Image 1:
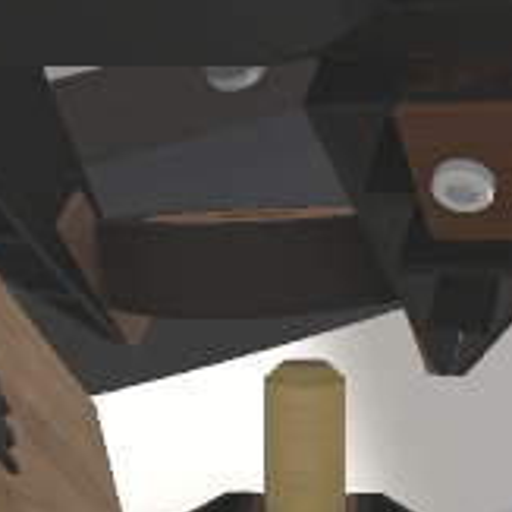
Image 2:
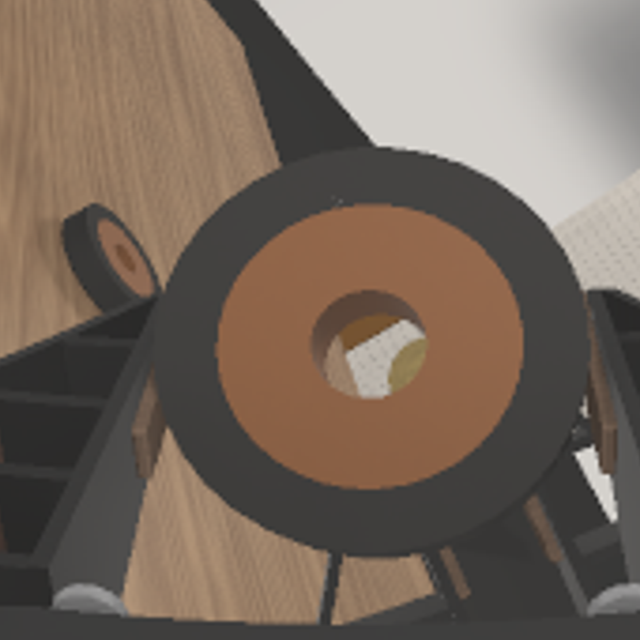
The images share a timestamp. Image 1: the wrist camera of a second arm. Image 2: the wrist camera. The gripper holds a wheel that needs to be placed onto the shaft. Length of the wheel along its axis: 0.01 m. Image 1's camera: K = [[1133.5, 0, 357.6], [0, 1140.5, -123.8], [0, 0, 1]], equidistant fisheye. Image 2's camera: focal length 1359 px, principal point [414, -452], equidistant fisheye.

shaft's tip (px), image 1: [304, 362]
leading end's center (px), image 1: [262, 296]
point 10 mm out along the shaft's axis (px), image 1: [304, 281]
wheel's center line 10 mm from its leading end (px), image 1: [257, 215]
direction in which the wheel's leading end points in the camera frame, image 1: [0.06, 0.97, -0.24]
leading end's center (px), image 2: [380, 364]
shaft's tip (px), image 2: [436, 375]
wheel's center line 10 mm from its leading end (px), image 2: [368, 343]
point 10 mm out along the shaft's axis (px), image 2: [436, 356]
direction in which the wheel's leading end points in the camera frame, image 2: [0.08, 0.71, 0.69]
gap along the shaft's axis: 7.8 mm
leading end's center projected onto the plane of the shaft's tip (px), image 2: [382, 379]
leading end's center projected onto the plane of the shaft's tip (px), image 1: [262, 359]

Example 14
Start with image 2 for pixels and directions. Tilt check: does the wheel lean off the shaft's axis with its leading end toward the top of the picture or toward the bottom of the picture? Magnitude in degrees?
0°

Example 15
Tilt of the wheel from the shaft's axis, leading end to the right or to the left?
right

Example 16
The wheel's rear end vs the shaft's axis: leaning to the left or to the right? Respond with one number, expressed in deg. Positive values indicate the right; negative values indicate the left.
-4

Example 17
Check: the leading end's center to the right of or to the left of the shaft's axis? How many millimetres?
left, 5.4 mm

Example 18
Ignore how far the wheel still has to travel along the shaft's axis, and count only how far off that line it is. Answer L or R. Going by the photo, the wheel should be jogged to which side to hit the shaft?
R

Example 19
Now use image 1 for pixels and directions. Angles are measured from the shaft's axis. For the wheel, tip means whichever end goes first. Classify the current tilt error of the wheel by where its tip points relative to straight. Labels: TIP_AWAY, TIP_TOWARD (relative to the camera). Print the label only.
TIP_TOWARD

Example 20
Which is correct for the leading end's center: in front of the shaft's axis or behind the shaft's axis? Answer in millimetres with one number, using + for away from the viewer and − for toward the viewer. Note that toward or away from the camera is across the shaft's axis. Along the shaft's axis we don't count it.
+1.9
